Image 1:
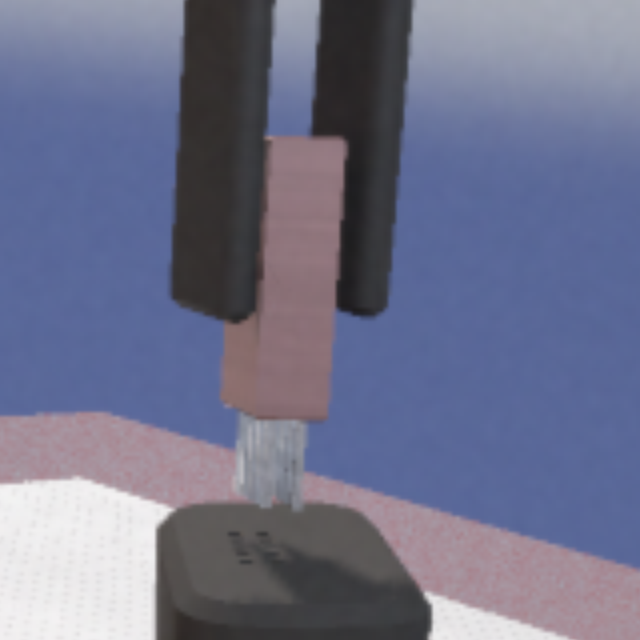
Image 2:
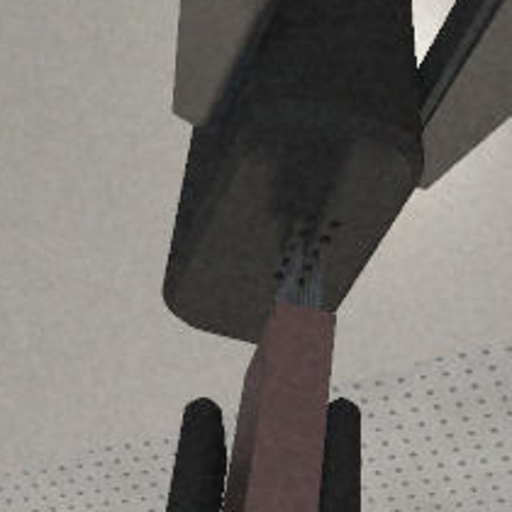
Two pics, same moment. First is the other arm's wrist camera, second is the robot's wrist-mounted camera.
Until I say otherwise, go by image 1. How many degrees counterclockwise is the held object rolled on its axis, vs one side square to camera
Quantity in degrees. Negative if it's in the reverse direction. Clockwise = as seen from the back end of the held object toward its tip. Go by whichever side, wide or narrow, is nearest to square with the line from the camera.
13

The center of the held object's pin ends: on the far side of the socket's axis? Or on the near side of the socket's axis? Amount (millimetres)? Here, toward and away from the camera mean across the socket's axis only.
0 mm

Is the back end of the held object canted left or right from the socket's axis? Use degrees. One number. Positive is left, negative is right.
-2

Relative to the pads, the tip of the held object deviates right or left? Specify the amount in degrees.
3° left

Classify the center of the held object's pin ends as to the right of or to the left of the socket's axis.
right

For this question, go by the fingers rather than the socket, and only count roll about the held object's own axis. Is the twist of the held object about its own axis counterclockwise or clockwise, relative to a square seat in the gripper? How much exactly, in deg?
18° clockwise

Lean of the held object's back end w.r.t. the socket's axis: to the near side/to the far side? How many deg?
5° to the far side
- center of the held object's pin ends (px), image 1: (266, 499)
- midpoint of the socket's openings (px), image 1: (255, 547)
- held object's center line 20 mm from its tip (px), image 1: (281, 262)
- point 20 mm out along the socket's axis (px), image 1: (260, 314)
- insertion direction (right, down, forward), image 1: [0.00, 0.97, 0.25]
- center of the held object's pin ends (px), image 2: (298, 279)
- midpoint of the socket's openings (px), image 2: (306, 251)
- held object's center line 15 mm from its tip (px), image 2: (279, 415)
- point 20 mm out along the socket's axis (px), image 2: (297, 422)
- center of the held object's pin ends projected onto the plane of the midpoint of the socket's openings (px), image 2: (300, 247)
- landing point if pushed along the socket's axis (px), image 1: (265, 548)

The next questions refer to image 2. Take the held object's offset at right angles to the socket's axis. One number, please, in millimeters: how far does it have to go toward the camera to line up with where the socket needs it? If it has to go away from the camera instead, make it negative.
-1 mm

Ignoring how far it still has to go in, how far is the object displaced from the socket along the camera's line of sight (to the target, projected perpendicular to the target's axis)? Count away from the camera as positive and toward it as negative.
-1 mm

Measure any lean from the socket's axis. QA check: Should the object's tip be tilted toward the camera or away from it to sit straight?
The tip should be tilted 3° away from the camera.
